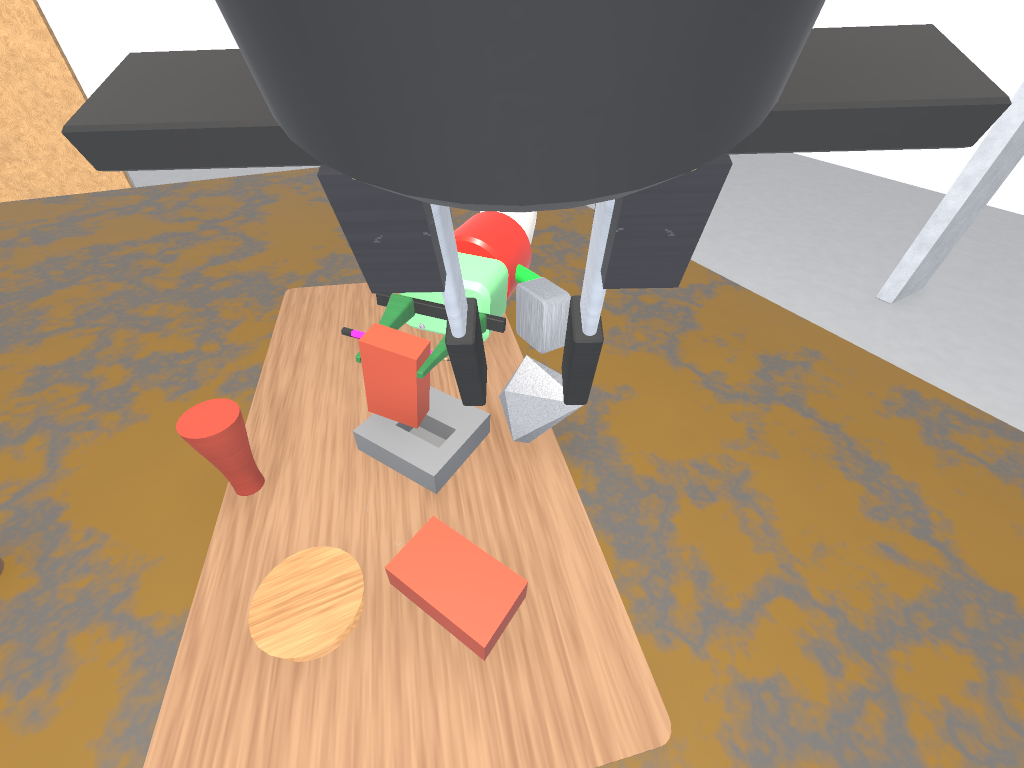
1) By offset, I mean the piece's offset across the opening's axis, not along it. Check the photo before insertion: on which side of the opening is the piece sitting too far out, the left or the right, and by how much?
The left, 15.9 mm

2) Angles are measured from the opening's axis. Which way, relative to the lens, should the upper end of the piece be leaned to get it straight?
Away from the lens

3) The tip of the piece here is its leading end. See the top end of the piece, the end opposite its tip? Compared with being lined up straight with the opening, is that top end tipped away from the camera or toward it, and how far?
Toward the camera, 6 degrees.

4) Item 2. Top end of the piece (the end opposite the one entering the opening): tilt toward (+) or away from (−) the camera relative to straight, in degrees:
6°

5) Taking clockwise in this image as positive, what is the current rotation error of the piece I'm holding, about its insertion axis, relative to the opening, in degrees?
-13°

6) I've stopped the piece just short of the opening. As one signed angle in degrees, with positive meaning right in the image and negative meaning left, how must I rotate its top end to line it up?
-5°

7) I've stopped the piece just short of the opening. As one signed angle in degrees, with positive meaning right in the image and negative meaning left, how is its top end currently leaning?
5°

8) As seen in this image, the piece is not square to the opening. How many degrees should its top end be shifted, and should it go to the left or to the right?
5 degrees, to the left

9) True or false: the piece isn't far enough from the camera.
False
